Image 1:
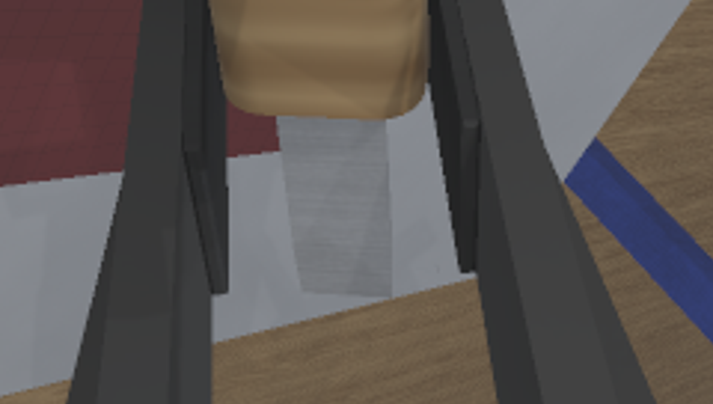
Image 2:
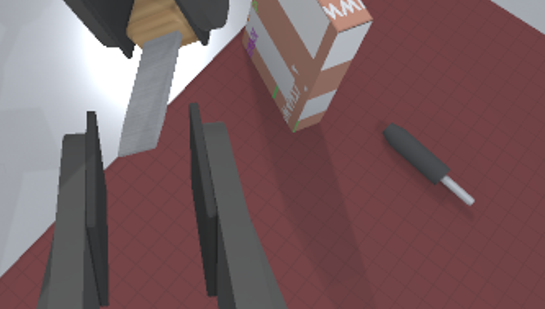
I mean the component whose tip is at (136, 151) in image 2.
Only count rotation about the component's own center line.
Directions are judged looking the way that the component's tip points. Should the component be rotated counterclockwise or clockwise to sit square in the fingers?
Counterclockwise
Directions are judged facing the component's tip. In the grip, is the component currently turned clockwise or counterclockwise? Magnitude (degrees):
Counterclockwise, 10.7°
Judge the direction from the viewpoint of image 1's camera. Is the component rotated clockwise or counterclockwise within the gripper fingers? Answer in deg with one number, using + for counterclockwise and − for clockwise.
-10.7
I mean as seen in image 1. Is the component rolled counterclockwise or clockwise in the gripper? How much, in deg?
Clockwise, 10.7°
